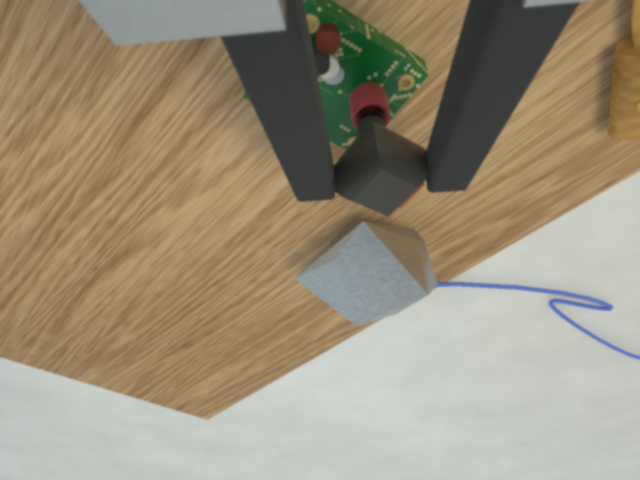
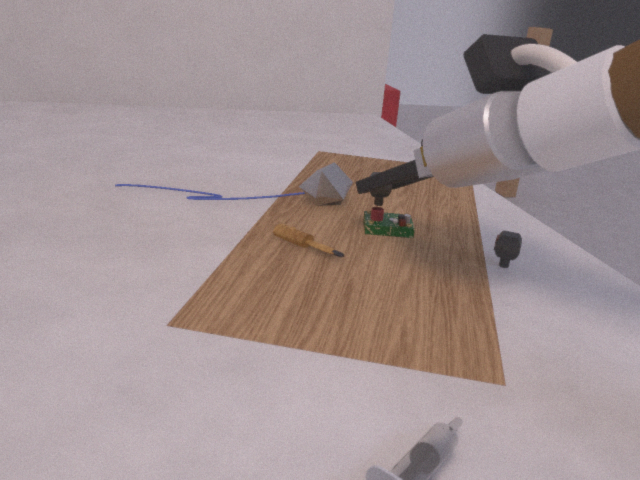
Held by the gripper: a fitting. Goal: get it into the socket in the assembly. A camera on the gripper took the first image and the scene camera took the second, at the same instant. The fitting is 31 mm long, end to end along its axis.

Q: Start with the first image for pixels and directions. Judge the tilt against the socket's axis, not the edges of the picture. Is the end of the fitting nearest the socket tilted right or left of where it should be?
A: left
